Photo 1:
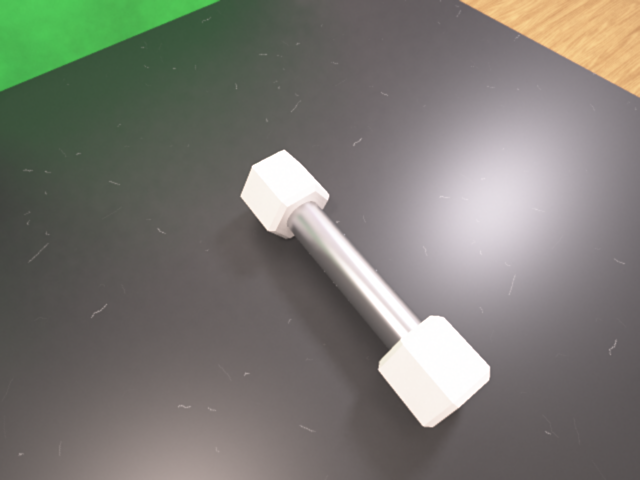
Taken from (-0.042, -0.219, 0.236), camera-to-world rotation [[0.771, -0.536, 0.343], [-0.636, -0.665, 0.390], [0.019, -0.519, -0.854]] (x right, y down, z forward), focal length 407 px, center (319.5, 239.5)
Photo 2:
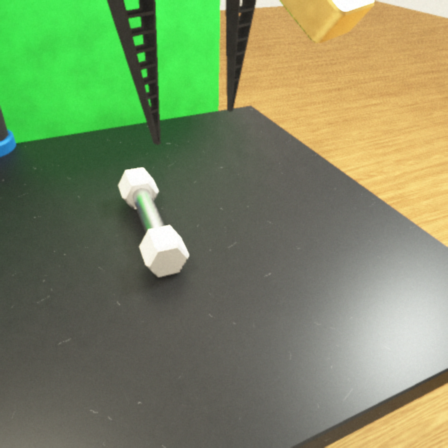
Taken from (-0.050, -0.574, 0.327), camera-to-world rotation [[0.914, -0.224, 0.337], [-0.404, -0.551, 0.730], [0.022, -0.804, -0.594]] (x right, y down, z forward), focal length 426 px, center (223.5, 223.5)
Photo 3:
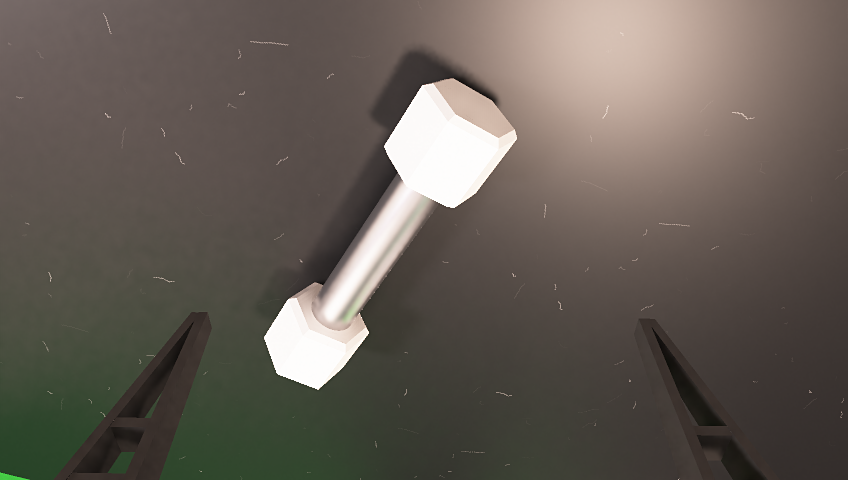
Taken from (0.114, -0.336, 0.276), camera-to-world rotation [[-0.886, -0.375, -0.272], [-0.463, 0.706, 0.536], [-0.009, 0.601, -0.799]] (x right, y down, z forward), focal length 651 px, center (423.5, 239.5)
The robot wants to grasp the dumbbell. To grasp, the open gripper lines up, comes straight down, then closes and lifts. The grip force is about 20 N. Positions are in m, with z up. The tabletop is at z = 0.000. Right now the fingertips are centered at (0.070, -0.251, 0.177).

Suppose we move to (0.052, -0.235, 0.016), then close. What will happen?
It slips out as the fingers close.

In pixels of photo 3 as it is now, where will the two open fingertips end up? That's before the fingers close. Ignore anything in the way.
(342, 94) and (551, 97)
